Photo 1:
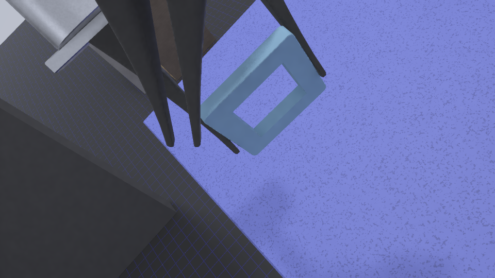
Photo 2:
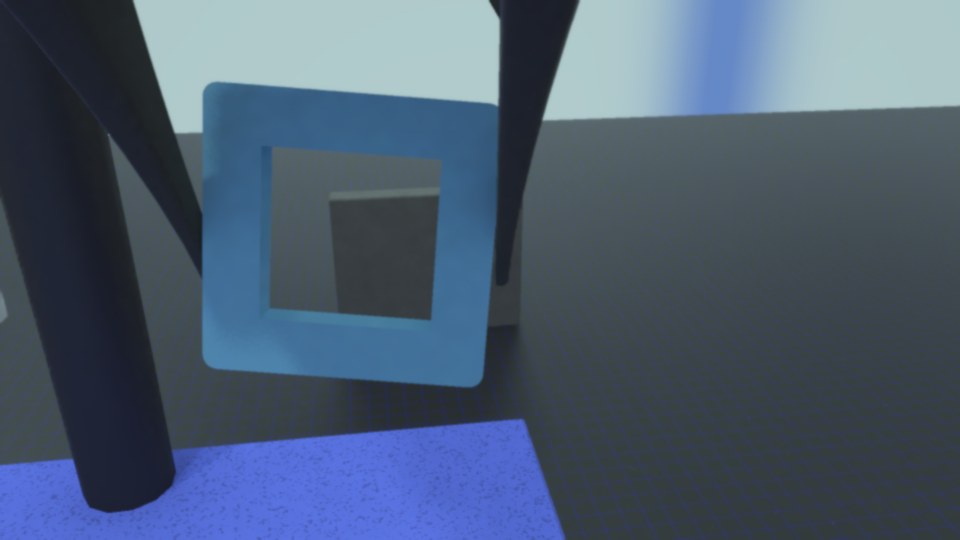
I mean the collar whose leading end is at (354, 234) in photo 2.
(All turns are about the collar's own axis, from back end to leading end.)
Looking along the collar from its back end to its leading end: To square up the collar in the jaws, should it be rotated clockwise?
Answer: no
